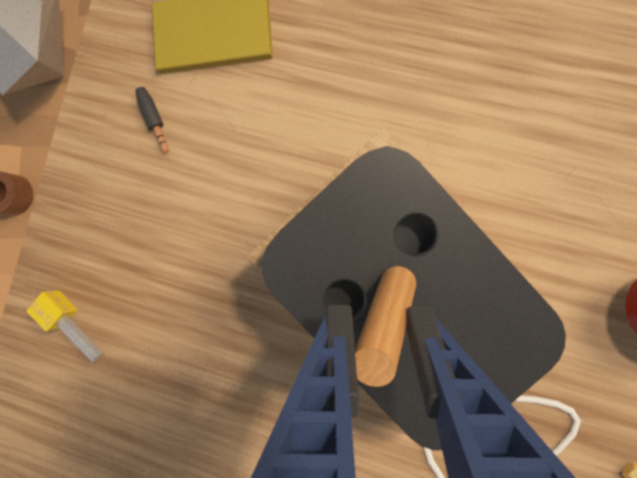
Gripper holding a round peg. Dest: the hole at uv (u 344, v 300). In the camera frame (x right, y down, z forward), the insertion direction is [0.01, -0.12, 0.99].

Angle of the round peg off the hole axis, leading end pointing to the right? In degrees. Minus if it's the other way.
14

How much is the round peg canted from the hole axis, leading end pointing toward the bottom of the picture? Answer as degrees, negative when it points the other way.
-15

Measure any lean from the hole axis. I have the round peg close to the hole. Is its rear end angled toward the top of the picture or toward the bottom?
Bottom

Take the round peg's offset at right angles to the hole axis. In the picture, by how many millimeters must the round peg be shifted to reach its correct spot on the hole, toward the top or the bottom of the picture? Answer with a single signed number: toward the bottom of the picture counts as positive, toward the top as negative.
+7.0 mm

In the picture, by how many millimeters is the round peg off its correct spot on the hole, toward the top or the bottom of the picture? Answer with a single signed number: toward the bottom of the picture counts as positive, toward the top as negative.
-7.0 mm

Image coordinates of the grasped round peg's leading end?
(398, 282)

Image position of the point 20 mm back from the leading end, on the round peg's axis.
(389, 311)

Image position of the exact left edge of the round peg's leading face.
(381, 280)

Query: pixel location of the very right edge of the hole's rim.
(364, 300)

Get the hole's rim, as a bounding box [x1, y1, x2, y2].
[323, 280, 364, 320]

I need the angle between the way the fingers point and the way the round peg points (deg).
15 deg

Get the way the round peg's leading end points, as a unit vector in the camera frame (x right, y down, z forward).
[0.26, -0.37, 0.89]

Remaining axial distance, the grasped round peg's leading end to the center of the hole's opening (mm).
Hard to tell when looking along the axis: probably 0 to 20 mm. A look from the side would settle it.

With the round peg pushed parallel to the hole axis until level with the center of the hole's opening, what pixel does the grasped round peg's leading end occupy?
(397, 280)

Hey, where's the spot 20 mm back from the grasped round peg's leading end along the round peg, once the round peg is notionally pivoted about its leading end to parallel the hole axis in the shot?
(407, 295)
